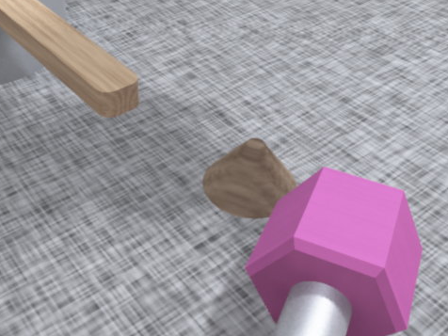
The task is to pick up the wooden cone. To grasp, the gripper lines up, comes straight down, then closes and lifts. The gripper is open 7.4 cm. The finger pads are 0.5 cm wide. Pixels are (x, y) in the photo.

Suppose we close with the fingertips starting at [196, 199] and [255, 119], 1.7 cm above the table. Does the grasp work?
No
